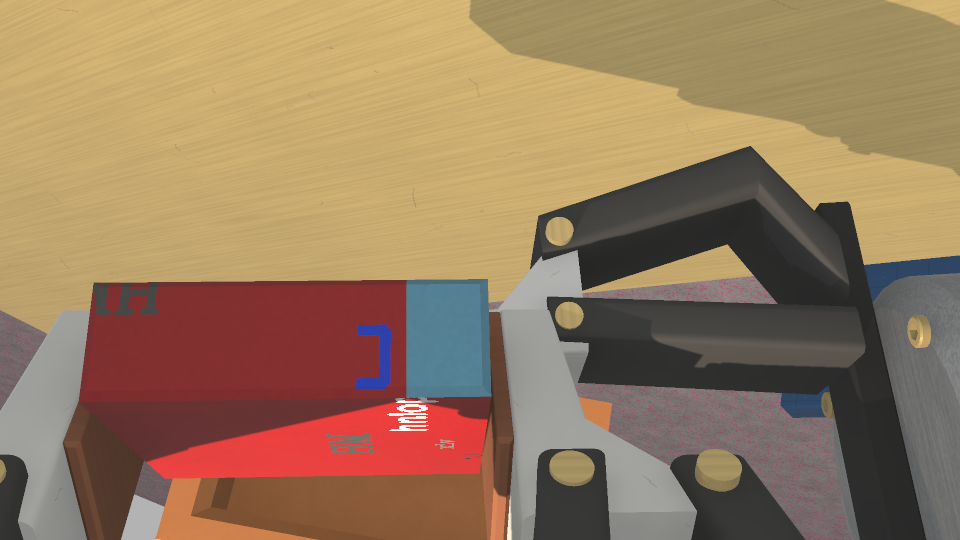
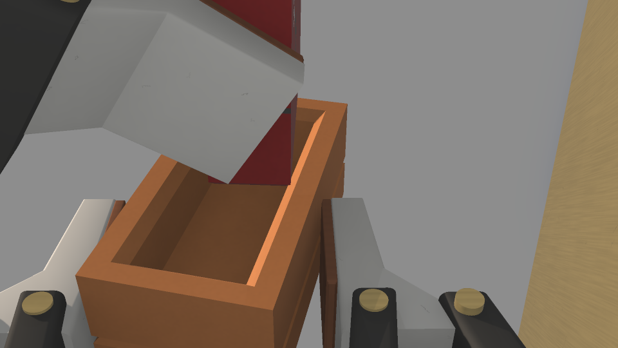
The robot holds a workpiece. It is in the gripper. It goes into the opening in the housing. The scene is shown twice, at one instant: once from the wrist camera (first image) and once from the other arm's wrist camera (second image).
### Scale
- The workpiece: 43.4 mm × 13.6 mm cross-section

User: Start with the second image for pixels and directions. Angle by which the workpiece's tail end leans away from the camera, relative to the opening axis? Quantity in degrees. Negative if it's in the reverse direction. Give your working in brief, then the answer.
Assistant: If it were straight, the workpiece would be seen about 59° from end-on
It's seen about 59° from end-on
Its tail end leans 59 - 59 = 0°
So: 0
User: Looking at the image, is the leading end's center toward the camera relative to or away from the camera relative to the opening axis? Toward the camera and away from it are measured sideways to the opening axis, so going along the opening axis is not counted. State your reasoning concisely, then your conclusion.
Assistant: Leading end at x=260, y=120, opening at x=234, y=175
Gap along the axis ≈ 6.4 mm
Pushed straight in, it lands at x=261, y=148
Its miss has a component of 25.5 px away from the camera
Scale that way ≈ 2.99 px/mm
Offset = 25.5 / 2.99 = 8.5 mm
So: Away
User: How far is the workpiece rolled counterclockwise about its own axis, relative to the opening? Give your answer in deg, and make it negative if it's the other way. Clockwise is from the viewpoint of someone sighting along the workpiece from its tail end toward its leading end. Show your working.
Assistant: Across its leading end, its midline runs from x=229, y=119 to x=291, y=120
Matched to the opening, that would run from x=231, y=115 to x=290, y=124
So it's rolled about 11° counterclockwise
So: 11
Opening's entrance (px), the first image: x=391, y=468
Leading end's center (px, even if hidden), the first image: x=325, y=429
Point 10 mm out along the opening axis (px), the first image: x=388, y=454
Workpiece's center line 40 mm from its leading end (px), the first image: x=288, y=336
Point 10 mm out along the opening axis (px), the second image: x=230, y=129
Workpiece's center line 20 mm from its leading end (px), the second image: x=258, y=21
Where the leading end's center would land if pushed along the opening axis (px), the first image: x=329, y=440
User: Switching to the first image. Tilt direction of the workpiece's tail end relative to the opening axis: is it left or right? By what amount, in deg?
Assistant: 0°
